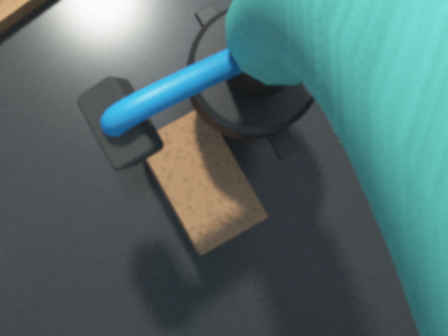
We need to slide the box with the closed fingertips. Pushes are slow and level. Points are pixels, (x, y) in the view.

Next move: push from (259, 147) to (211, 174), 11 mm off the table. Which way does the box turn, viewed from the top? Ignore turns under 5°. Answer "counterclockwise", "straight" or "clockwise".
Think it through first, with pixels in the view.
In the view, it goes mostly left.
The center of mass is at (200, 180).
The push's line passes through the center of mass.
Pushing left, through the center of mass, slides it with almost no turn.
Answer: straight
